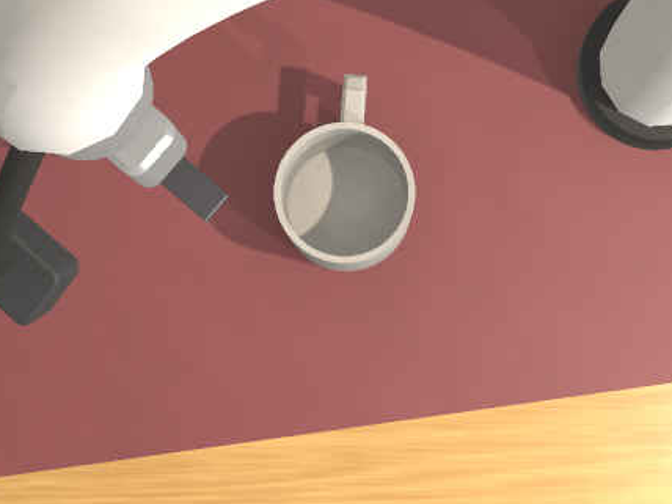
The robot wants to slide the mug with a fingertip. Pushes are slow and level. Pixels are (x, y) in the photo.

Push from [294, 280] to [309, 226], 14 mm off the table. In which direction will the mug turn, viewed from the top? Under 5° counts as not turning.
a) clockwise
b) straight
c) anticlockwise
a
